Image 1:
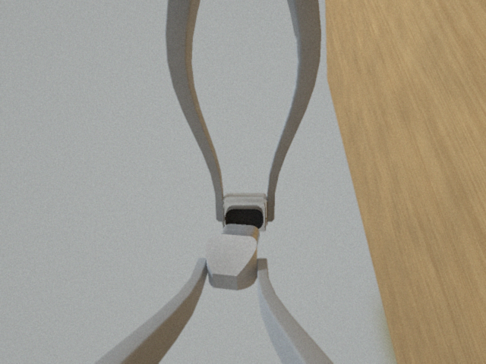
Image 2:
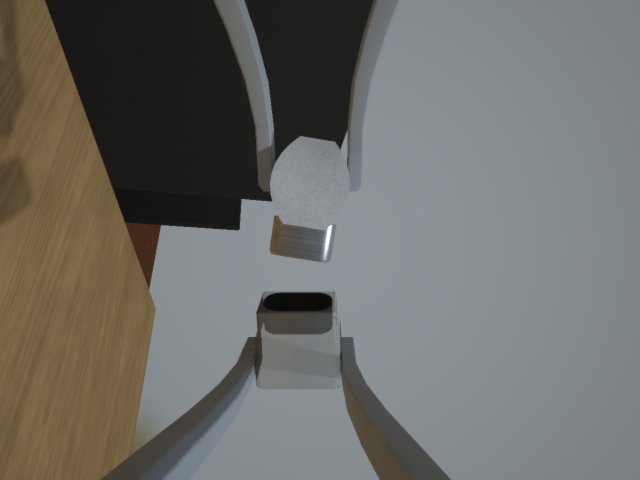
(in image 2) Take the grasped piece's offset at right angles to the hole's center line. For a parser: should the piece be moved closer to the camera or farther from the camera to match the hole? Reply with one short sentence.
It should be moved closer to the camera.

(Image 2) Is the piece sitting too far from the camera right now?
Yes

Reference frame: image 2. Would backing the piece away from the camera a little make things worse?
Yes

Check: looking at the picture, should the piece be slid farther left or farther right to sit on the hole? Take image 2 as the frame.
Farther left

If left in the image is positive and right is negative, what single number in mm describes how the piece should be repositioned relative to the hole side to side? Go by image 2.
+0.9 mm

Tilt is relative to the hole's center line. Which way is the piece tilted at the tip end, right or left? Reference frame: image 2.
Left

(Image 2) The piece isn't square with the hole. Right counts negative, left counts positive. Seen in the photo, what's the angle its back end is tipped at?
-10°

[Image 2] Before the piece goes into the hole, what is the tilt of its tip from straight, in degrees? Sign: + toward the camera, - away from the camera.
+14°
